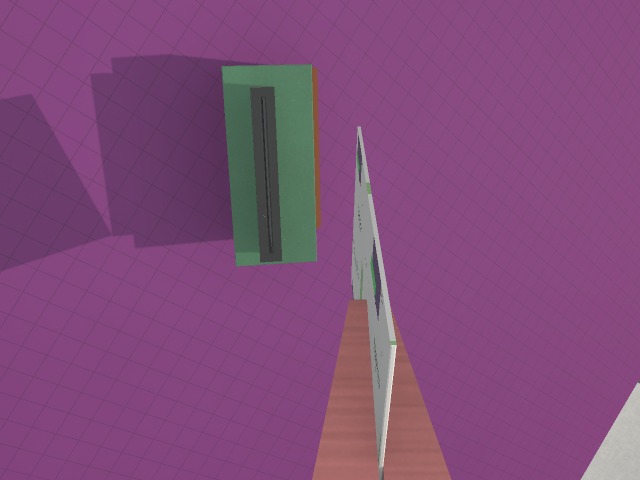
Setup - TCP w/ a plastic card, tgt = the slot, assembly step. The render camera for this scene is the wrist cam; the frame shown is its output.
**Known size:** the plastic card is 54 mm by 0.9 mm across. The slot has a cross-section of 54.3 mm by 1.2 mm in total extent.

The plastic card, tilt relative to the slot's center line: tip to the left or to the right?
right
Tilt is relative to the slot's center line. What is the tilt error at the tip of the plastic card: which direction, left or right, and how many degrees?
Right, 7°
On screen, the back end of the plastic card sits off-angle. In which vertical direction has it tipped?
Down
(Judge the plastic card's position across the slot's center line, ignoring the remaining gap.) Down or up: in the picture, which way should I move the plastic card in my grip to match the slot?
up
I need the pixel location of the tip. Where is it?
(355, 208)
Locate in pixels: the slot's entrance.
(267, 178)
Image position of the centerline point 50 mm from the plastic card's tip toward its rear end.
(367, 317)
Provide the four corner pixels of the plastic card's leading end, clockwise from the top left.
(357, 131), (360, 131), (354, 274), (351, 274)
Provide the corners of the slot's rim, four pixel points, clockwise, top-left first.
(261, 101), (264, 100), (272, 250), (268, 250)
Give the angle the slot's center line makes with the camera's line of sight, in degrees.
10°
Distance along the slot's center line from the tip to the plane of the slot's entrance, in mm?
Can't tell exactly from nearly end-on: probably 19 to 39 mm. A look from the side would settle it.
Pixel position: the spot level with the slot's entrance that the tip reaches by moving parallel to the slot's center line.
(342, 192)
